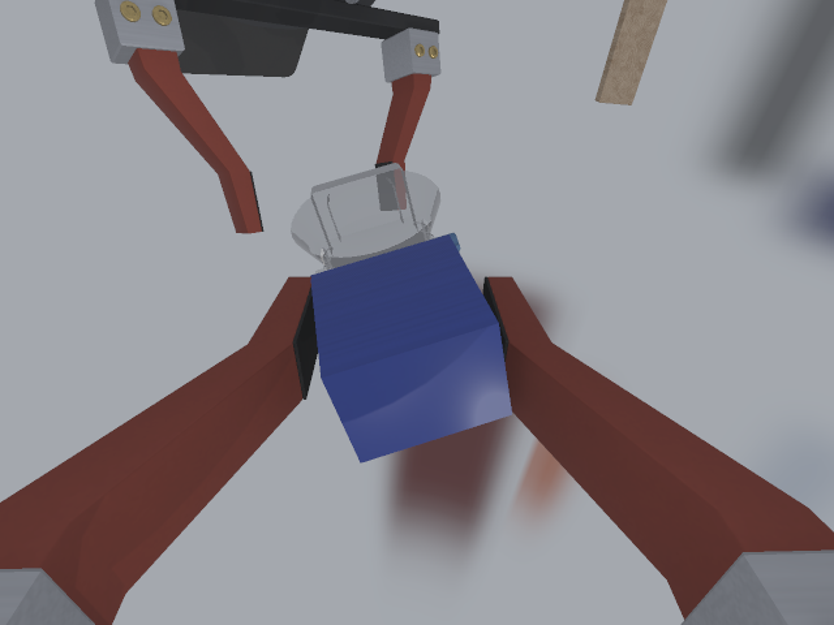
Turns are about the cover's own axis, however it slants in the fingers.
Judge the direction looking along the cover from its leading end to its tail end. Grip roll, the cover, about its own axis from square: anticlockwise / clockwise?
Clockwise
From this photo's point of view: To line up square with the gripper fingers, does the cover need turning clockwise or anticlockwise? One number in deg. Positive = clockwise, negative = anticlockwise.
+14
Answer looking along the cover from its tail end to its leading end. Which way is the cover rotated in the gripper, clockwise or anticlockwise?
Anticlockwise
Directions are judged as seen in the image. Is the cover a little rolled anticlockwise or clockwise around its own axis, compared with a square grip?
Anticlockwise
